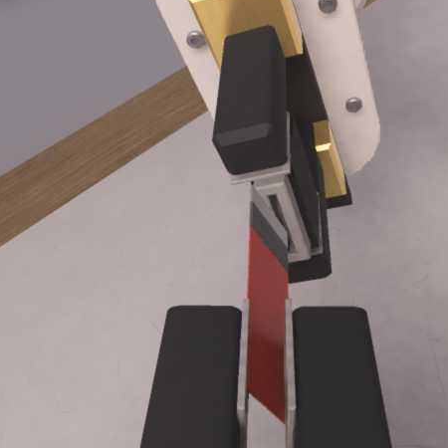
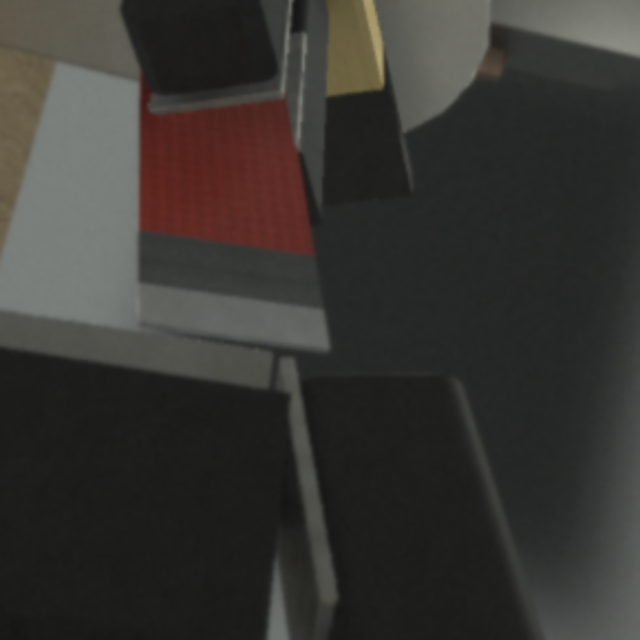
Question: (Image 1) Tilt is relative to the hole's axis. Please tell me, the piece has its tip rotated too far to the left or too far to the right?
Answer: Too far to the left.

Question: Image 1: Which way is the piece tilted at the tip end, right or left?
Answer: Left

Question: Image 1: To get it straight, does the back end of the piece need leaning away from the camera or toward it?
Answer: Toward the camera

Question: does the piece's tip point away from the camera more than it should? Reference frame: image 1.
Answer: no

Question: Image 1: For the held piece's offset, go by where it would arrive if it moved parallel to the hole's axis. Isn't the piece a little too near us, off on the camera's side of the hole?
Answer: Yes

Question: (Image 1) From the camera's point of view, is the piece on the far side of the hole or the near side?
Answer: The near side

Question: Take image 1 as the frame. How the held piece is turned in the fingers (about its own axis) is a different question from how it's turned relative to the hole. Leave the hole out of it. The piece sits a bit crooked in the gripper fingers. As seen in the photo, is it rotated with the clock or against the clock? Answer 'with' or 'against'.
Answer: against

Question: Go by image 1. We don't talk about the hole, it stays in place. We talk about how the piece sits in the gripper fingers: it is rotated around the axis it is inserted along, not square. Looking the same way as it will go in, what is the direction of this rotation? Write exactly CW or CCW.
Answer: CCW

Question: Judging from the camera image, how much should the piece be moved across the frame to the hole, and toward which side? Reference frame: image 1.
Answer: 2.8 mm toward the right

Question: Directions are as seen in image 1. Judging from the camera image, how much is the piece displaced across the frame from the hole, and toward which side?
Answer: 2.8 mm toward the left

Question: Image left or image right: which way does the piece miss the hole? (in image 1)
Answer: Image left

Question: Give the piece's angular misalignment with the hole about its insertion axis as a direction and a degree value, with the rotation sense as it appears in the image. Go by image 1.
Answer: anticlockwise 9 deg

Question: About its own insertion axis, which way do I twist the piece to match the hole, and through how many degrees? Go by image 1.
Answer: Clockwise, through 9 degrees.
